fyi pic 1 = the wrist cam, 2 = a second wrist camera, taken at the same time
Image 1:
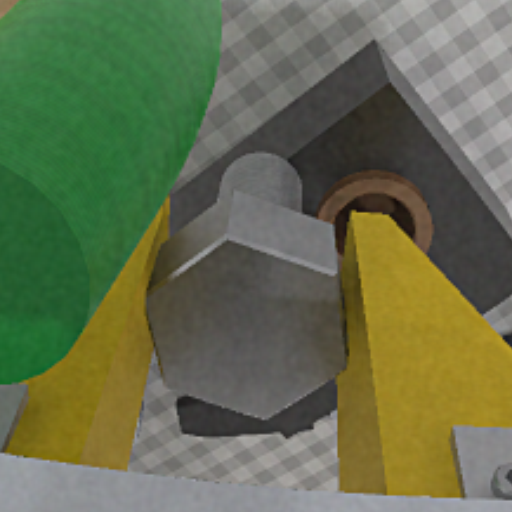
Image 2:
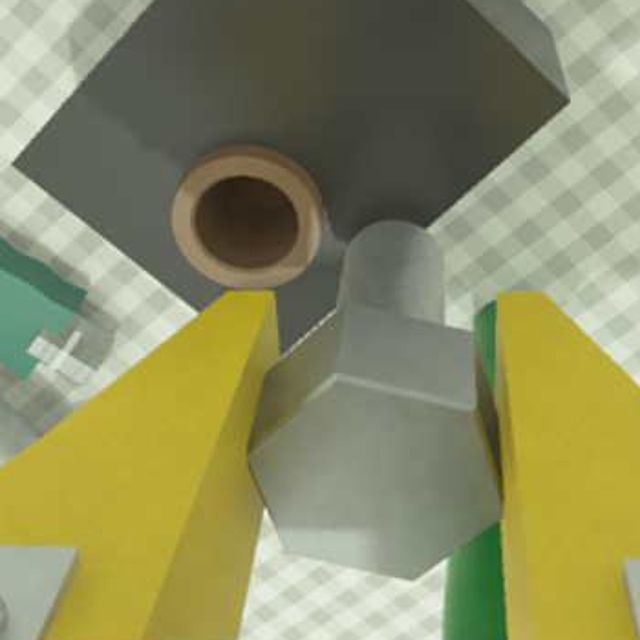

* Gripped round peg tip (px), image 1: (261, 190)
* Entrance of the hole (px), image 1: (373, 233)
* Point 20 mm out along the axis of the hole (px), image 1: (383, 289)
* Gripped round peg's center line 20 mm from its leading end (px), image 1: (256, 243)
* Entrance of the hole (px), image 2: (246, 225)
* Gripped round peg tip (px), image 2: (394, 264)
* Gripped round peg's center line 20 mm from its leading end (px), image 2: (387, 345)
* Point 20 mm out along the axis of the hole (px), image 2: (219, 301)
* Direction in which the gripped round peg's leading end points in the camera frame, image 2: [0.06, -0.46, 0.89]
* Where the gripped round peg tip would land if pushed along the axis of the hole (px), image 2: (394, 264)
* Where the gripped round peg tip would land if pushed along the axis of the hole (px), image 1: (261, 190)
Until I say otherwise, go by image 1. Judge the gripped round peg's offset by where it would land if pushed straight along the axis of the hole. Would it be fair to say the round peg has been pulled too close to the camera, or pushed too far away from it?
pulled
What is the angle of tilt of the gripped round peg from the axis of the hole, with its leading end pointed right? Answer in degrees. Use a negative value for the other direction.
0
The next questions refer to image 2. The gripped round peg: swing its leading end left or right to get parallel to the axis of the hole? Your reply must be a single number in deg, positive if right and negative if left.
0
